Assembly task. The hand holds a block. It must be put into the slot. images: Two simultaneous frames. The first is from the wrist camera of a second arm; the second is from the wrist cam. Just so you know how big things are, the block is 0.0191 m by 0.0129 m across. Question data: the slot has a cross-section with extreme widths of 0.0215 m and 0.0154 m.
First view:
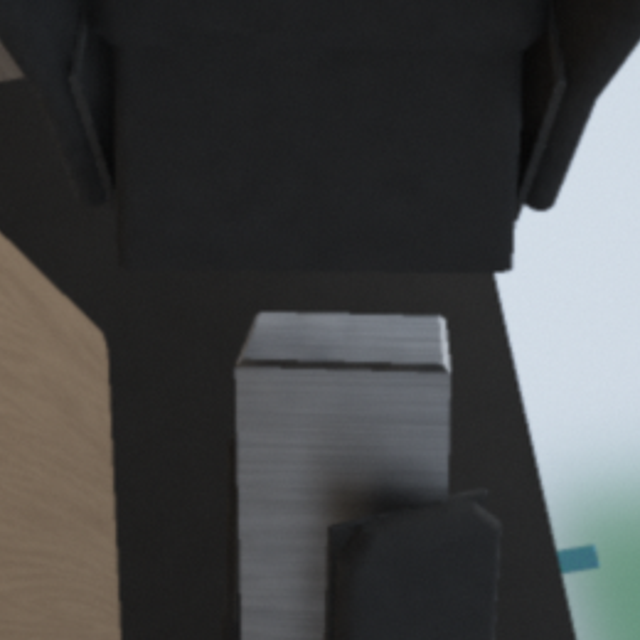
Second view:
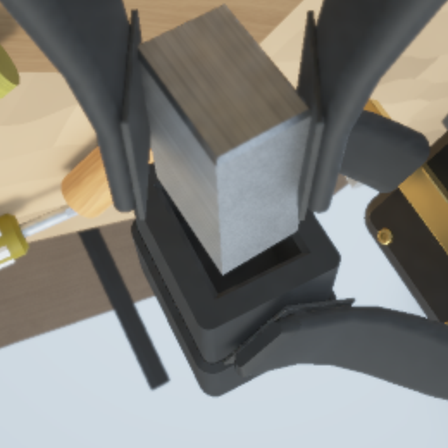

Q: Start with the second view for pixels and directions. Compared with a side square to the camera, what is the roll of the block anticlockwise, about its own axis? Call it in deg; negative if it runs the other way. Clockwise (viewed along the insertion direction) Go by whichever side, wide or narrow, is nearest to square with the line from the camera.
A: 30
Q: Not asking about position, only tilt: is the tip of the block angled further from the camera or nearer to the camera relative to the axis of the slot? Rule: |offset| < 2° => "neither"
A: neither
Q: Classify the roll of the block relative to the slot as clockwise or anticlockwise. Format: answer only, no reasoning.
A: Anticlockwise
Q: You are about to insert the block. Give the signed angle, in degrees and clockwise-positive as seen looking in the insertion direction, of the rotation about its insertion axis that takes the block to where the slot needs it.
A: +5°
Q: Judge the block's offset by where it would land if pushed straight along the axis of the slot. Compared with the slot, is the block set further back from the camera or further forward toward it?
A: Further forward
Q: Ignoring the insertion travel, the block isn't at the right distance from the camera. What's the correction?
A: Move it farther from the camera.
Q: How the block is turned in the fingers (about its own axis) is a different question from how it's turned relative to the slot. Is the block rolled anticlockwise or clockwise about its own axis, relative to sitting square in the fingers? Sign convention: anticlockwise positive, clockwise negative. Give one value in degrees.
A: 32
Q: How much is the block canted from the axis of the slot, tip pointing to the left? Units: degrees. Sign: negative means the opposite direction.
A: 0
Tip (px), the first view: [346, 336]
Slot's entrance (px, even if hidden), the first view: [316, 228]
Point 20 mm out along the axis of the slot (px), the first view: [314, 433]
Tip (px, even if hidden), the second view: [225, 204]
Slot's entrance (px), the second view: [229, 217]
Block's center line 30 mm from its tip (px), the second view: [220, 85]
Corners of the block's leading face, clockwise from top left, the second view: [162, 179], [227, 144], [291, 231], [224, 271]
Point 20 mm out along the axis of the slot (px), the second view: [228, 153]
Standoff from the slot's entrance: 11 mm
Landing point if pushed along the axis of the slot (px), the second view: [226, 236]
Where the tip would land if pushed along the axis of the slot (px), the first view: [348, 223]
